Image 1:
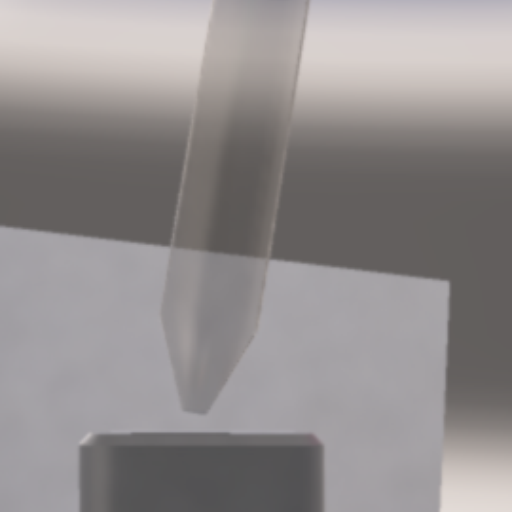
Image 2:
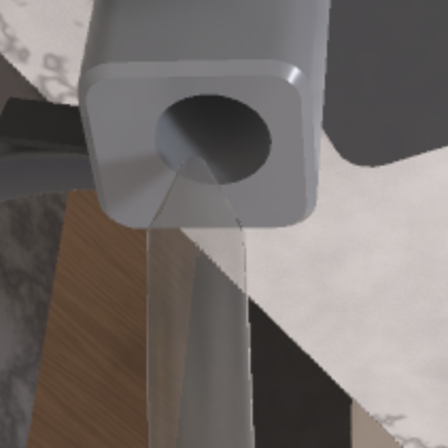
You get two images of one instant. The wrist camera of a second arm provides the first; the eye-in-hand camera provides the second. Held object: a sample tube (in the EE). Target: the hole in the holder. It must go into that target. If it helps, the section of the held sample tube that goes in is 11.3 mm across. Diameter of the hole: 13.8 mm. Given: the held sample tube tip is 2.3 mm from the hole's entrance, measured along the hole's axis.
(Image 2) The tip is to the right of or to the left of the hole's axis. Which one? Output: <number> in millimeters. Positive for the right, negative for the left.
-2

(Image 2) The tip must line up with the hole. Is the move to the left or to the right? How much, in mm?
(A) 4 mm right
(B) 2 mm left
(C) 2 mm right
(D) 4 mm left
C

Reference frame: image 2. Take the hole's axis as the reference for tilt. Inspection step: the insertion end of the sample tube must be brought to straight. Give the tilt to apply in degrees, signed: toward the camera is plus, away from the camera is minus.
-8°

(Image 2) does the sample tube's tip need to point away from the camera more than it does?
yes

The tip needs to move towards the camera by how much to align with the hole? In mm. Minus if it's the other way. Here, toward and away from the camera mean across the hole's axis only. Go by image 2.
2

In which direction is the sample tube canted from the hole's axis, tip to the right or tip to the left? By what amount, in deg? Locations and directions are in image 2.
7 deg left

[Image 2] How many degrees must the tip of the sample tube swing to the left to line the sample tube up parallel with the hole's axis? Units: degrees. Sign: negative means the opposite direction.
-7
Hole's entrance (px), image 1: [181, 432]
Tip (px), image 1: [194, 412]
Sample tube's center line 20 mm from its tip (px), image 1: [222, 239]
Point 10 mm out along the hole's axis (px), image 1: [181, 344]
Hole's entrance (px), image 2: [212, 141]
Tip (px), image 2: [194, 164]
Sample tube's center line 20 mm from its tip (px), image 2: [197, 309]
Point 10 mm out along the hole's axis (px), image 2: [204, 202]
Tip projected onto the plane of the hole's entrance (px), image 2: [195, 150]
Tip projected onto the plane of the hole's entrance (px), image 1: [194, 432]

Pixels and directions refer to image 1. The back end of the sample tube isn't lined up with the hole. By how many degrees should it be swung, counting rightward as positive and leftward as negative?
-9°

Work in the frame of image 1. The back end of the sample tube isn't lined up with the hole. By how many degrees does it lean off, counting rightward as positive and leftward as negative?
+9°
